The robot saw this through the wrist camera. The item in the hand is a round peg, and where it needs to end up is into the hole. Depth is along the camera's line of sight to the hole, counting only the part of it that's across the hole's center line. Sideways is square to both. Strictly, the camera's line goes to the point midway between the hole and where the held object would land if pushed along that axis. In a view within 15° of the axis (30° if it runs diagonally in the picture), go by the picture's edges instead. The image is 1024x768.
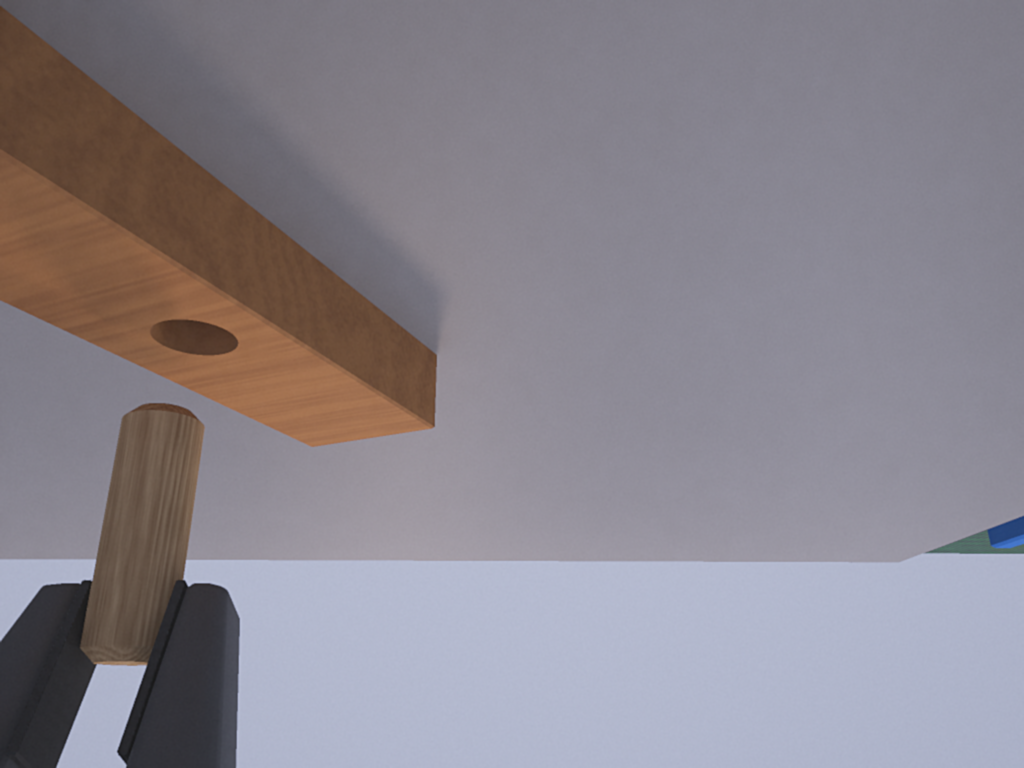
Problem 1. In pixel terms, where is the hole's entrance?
[194, 338]
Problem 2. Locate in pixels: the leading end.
[165, 412]
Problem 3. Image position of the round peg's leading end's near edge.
[167, 403]
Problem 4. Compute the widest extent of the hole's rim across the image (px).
89 px
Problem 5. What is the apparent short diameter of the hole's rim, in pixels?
34 px
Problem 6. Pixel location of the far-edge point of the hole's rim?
[191, 354]
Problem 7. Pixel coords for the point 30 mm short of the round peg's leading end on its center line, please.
[130, 635]
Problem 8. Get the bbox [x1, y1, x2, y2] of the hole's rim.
[150, 319, 238, 355]
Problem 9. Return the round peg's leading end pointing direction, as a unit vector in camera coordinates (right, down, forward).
[-0.01, -0.92, 0.39]
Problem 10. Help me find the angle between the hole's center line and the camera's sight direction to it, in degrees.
66.1°
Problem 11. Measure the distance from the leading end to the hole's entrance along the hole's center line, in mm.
7 mm
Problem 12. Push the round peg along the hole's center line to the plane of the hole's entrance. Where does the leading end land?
[173, 363]
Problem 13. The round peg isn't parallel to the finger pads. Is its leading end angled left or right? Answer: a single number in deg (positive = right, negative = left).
-0.7
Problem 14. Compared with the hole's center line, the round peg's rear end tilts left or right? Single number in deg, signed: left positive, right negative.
-0.3
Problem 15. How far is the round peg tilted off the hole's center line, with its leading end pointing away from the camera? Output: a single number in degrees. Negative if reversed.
+0.4
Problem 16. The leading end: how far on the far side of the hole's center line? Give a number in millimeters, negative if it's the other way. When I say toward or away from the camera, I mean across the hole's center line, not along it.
+10
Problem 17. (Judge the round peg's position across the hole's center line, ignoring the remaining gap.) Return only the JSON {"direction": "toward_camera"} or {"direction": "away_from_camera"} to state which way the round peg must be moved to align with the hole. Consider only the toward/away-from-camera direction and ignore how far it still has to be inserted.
{"direction": "toward_camera"}
